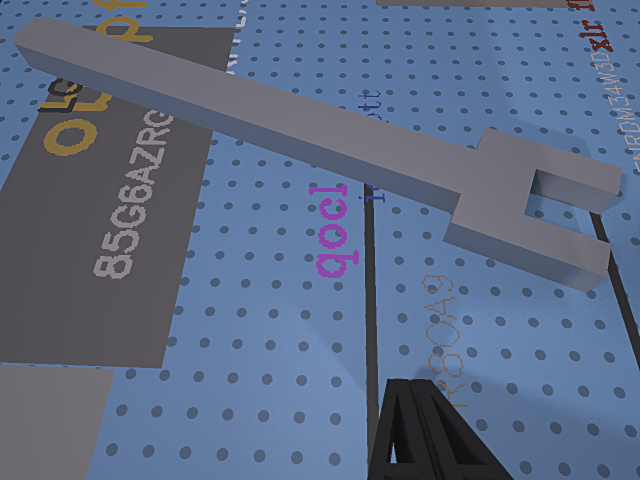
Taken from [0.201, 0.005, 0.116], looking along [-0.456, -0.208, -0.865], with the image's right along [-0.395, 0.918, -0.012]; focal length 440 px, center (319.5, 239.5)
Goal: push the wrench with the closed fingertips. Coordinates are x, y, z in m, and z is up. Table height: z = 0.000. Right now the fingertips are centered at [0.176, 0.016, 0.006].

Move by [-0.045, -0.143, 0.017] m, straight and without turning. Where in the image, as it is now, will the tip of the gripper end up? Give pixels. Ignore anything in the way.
[26, 70]

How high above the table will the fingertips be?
0.023 m

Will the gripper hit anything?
No.
